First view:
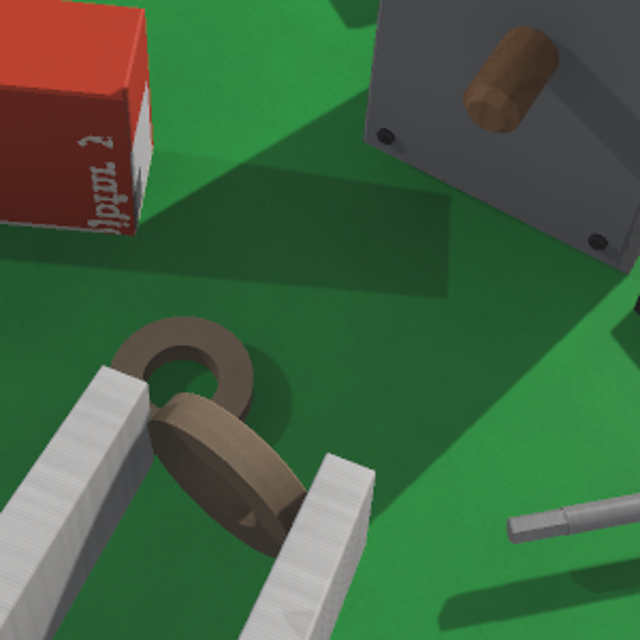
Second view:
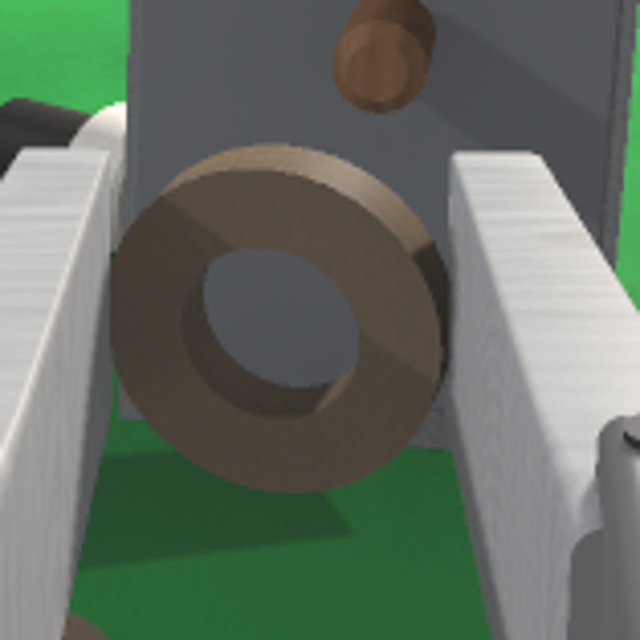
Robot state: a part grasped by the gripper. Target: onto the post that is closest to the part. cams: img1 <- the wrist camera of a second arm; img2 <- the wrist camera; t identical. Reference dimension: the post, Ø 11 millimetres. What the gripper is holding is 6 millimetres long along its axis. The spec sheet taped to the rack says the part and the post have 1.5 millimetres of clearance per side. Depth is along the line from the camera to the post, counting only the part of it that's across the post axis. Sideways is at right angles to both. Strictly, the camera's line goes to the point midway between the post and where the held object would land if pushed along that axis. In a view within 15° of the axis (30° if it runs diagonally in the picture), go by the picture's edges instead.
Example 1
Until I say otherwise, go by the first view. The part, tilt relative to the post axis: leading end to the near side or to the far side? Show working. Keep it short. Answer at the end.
Leading end at [244, 461]
10 mm back along its center line: [195, 515]
If it were straight, that would be at [203, 519]
The difference has a component of 2.4 px to the far side
At about 2.52 px/mm, that's 2.4 / 2.52 = 1.0 mm
Its back end leans asin(1.0 / 10) = 6° that way, so its leading end points to the near side
Answer: near side
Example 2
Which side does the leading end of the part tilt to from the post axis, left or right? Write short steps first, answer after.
Leading end at [244, 461]
10 mm back along its center line: [195, 515]
If it were straight, that would be at [203, 519]
The difference has a component of 9.3 px left
At about 7.36 px/mm, that's 9.3 / 7.36 = 1.3 mm
Its back end leans asin(1.3 / 10) = 7° that way, so its leading end points right
Answer: right
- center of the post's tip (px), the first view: [486, 116]
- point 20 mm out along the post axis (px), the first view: [431, 195]
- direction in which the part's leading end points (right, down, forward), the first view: [0.61, -0.61, 0.51]
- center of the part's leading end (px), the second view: [289, 304]
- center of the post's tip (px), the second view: [377, 71]
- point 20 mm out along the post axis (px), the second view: [359, 121]
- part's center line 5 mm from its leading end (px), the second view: [271, 331]
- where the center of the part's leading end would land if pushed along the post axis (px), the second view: [378, 60]
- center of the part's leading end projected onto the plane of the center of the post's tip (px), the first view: [487, 111]
